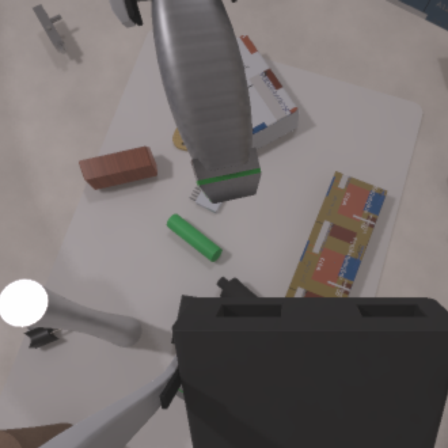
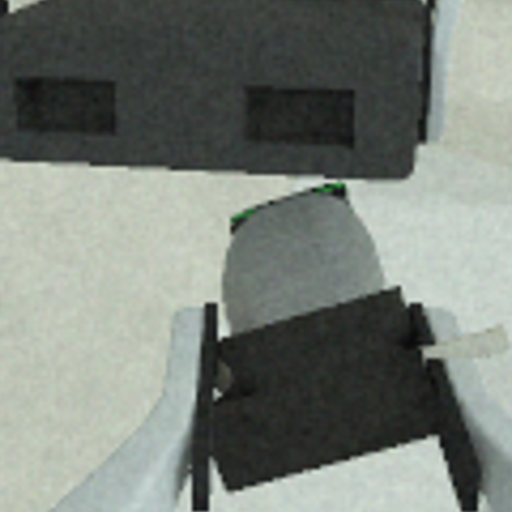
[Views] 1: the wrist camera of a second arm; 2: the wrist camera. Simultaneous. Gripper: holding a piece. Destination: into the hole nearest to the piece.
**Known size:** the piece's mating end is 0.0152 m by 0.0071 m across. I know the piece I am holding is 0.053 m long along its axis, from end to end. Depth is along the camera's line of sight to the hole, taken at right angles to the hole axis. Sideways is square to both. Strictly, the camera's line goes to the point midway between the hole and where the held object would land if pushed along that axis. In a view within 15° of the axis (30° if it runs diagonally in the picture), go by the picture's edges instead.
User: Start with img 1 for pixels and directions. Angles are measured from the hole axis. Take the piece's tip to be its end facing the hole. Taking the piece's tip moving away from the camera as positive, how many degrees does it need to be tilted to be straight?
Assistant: 2°
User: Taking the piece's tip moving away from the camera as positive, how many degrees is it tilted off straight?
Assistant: -2°
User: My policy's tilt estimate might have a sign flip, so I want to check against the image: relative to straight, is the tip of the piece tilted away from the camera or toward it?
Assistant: The tip is tilted toward the camera.
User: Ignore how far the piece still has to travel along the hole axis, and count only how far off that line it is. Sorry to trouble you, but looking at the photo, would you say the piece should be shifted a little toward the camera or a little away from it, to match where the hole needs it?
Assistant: toward
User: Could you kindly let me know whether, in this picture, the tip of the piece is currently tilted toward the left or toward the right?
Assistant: The tip is tilted toward the right.
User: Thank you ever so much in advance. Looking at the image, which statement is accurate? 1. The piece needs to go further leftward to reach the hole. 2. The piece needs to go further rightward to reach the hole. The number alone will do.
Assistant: 2
